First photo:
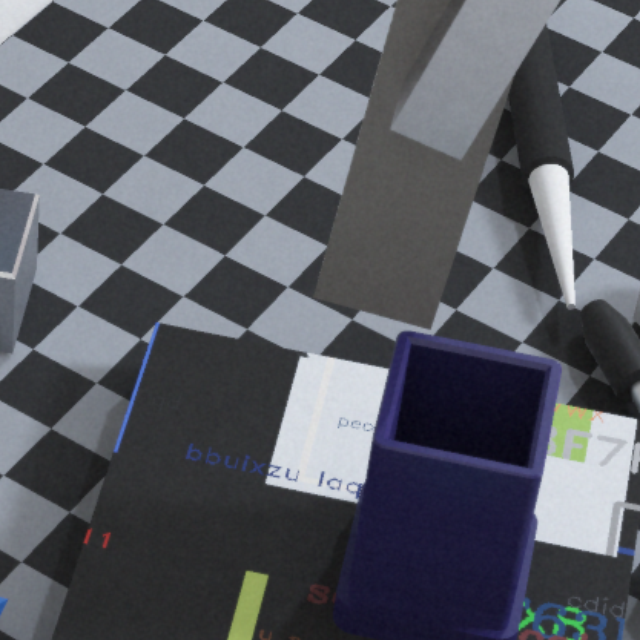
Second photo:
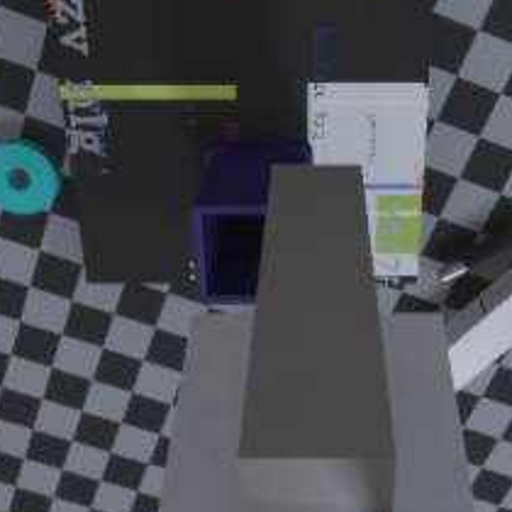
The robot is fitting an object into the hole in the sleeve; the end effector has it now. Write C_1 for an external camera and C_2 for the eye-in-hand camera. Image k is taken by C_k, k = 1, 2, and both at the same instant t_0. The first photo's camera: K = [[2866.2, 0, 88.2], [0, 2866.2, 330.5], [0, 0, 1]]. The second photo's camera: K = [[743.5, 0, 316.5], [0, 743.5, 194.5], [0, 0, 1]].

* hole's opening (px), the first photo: [468, 401]
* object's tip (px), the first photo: [382, 273]
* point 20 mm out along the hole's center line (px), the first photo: [484, 323]
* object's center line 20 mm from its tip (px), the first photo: [405, 195]
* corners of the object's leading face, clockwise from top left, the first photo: [334, 218], [448, 250], [430, 330], [313, 297]
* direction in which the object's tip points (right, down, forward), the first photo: [-0.14, 0.69, 0.71]
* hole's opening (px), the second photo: [248, 257]
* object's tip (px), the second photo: [316, 203]
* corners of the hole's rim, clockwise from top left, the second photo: [200, 215], [293, 215], [294, 296], [206, 296]
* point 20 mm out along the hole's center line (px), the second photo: [241, 293]
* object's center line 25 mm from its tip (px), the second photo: [316, 257]
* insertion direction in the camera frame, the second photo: [0.00, -0.39, 0.92]
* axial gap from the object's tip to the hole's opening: 9.3 mm
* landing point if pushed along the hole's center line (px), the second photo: [317, 189]
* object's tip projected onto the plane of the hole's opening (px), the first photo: [376, 309]
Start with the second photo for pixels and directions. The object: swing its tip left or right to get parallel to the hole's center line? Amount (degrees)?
1 degree right
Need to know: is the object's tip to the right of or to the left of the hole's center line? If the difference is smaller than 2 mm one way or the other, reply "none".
right
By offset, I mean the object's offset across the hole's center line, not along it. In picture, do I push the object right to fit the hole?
No
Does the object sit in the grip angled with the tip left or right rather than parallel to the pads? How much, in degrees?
0 degrees
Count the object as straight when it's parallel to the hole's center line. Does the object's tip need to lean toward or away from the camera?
It needs to lean away from the camera.
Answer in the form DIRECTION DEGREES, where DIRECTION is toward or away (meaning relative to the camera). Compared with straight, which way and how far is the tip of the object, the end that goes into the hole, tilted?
toward 6
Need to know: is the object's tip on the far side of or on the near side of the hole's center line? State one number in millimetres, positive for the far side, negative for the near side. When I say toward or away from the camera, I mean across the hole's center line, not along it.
-22.3
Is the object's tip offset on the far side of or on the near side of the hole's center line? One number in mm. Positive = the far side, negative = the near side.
-22.3
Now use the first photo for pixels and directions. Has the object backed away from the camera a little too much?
Yes
